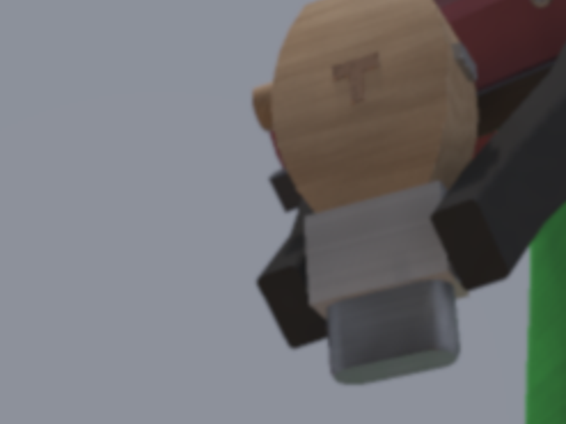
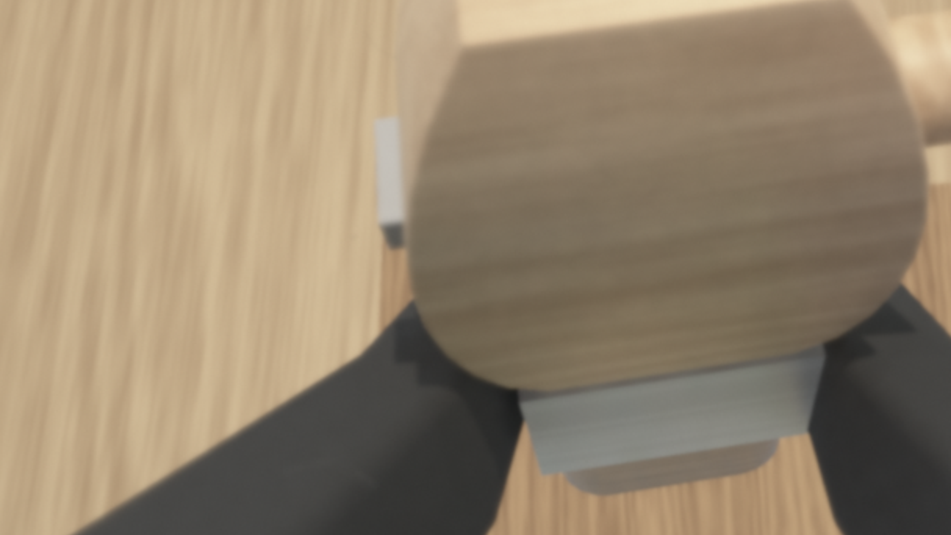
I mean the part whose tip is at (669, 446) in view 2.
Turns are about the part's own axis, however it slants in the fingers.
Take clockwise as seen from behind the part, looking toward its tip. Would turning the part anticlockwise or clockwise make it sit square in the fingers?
Clockwise

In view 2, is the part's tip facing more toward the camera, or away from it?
Away

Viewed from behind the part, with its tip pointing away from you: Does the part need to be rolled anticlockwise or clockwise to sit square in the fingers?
Clockwise

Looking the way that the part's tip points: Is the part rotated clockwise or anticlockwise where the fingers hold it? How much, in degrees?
9° anticlockwise

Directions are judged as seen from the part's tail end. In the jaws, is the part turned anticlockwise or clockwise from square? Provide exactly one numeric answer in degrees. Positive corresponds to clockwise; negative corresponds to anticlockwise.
-9

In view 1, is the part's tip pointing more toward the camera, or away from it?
Toward
